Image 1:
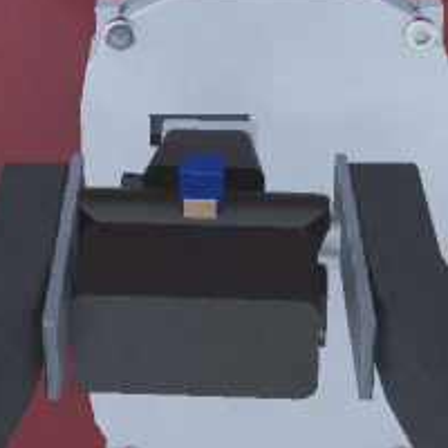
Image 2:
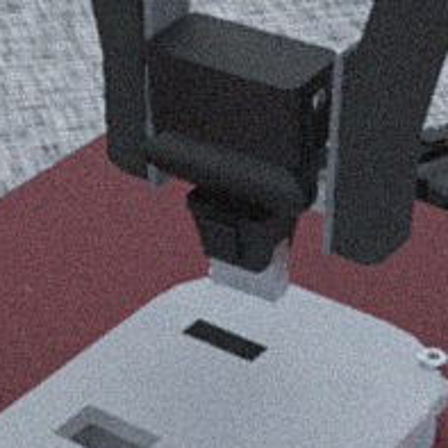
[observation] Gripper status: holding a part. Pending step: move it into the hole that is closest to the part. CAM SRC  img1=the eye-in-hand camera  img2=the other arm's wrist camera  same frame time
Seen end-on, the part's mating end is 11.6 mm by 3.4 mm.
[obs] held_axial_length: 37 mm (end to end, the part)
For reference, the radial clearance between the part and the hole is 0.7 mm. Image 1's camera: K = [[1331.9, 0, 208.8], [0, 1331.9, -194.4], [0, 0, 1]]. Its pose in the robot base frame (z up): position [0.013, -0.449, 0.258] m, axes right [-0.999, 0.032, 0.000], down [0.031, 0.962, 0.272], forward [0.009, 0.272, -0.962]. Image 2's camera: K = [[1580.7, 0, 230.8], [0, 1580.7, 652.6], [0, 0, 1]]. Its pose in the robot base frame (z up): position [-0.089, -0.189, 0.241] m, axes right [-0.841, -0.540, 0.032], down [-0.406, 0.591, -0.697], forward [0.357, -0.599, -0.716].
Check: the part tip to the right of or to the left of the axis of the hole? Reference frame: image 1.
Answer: Right
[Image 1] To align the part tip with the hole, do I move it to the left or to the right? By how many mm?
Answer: 1.4 mm left
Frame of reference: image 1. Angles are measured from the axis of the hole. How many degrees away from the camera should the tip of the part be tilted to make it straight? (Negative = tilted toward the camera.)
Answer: 4°
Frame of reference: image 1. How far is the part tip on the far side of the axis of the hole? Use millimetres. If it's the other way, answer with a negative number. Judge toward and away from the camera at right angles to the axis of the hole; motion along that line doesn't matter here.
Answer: -4.2
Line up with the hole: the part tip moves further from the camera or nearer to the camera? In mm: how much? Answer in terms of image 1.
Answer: 4.2 mm further
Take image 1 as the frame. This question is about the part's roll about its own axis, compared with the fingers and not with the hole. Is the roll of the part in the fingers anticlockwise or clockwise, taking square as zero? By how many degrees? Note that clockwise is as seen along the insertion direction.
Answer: 0°
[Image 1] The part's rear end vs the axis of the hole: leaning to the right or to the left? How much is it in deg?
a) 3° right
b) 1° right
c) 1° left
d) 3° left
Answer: d
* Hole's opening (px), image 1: (199, 130)
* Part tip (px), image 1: (210, 131)
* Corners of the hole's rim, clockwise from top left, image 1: (149, 113), (249, 113), (249, 147), (149, 147)
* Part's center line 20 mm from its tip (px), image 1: (202, 235)
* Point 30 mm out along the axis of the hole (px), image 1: (197, 269)
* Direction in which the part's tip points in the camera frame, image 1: [0.05, -0.34, 0.94]
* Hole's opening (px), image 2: (224, 340)
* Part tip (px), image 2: (249, 286)
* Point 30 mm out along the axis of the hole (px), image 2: (231, 158)
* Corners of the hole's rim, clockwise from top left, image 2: (180, 332), (198, 318), (269, 347), (251, 362)
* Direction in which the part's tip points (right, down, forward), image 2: [0.04, 0.67, 0.74]
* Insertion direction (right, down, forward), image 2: [-0.03, 0.70, 0.72]
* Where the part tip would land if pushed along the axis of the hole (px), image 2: (247, 330)
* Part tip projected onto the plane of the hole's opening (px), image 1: (210, 101)
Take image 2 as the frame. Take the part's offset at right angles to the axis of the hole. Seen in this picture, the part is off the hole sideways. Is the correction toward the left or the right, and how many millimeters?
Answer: Toward the left, 3.5 mm
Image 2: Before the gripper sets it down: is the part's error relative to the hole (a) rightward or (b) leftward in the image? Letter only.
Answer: a
